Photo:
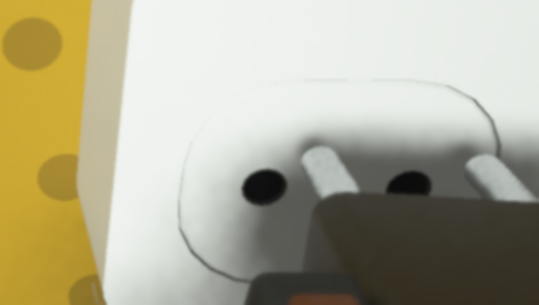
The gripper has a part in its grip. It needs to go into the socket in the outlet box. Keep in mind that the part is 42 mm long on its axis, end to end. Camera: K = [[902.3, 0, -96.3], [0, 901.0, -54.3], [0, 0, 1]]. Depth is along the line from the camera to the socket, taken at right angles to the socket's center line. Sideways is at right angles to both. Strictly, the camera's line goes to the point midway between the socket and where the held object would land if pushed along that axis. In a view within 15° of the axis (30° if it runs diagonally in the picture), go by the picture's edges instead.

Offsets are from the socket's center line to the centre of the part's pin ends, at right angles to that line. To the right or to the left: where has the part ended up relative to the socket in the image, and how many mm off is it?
To the right, 8.0 mm
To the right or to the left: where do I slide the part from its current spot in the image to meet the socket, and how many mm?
To the left, 8.0 mm
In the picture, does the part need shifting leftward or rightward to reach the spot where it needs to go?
It needs shifting leftward.
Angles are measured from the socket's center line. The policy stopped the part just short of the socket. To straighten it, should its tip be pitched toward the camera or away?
Its tip should be pitched toward the camera.
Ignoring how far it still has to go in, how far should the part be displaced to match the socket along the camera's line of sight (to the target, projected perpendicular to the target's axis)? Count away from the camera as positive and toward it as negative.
+4.9 mm
